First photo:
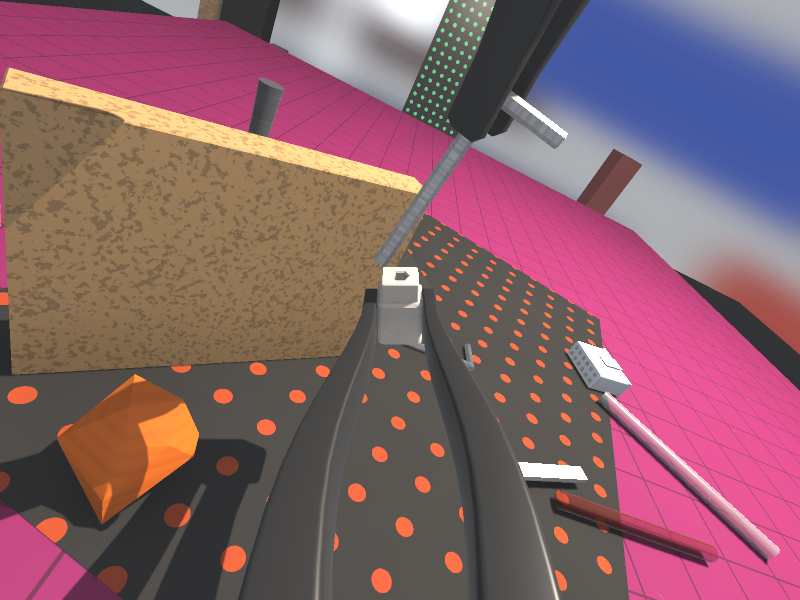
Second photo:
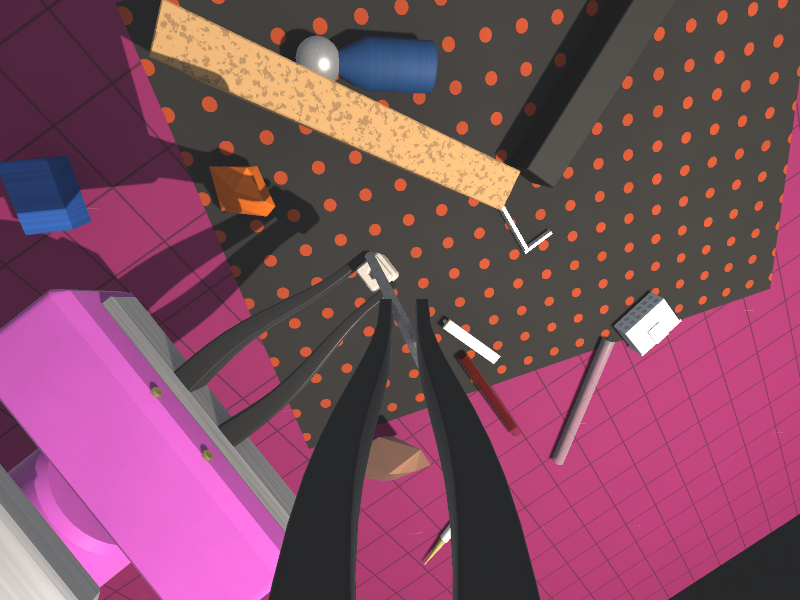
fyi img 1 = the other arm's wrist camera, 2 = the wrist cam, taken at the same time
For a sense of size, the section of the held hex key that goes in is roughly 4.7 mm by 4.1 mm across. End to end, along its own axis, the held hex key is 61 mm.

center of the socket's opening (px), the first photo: (400, 275)
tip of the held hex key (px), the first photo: (379, 262)
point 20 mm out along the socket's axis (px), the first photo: (400, 217)
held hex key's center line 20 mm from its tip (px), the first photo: (413, 213)
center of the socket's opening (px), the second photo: (373, 273)
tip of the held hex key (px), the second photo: (369, 256)
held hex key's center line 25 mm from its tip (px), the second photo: (382, 281)
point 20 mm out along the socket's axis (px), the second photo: (365, 273)
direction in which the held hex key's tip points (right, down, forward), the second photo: [-0.26, -0.47, 0.84]
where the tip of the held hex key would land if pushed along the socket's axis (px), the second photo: (370, 256)
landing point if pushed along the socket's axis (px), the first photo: (379, 269)
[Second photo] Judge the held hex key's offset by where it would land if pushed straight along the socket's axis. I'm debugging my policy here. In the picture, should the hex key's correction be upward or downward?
Downward
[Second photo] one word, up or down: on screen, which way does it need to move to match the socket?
down
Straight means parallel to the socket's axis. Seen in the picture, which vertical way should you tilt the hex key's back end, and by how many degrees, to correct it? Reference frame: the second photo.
Up, 24.3°
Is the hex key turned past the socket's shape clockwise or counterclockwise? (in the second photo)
clockwise
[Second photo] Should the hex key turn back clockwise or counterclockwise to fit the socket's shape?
counterclockwise
